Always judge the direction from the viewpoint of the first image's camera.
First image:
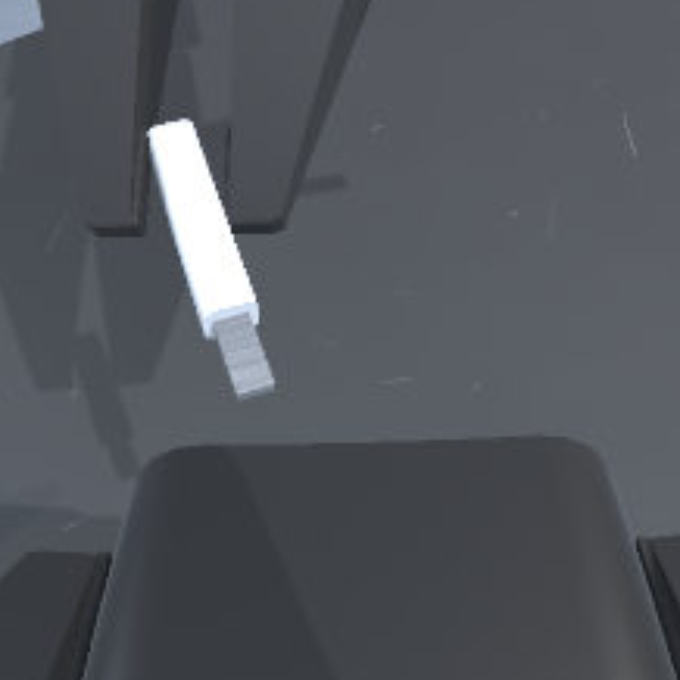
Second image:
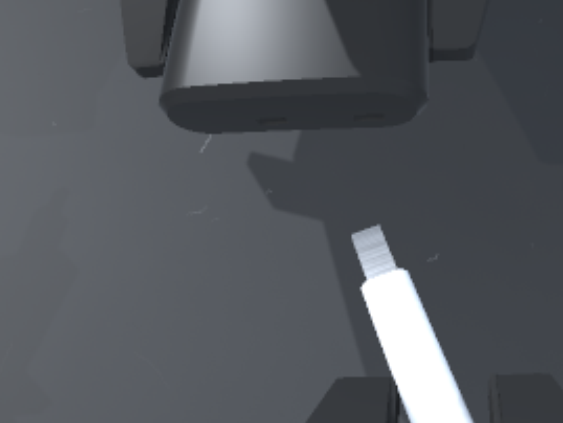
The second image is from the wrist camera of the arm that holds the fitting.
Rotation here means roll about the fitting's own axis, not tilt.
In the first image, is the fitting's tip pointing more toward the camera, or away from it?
Toward
